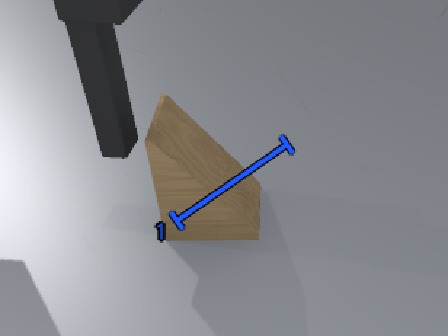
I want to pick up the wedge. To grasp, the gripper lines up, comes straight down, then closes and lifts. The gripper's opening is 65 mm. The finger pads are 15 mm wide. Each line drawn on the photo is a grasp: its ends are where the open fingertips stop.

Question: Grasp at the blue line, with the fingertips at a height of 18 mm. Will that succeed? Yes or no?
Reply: No
